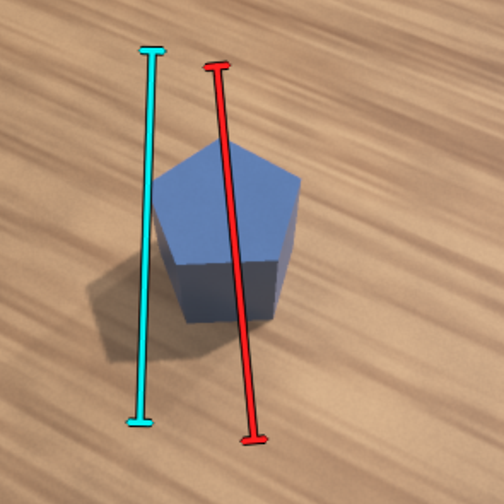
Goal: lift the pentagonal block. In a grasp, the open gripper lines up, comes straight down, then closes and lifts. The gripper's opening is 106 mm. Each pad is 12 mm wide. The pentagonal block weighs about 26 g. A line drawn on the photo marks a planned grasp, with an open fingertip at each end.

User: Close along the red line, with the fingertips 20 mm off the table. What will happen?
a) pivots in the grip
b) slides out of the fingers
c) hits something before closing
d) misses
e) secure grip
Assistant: e
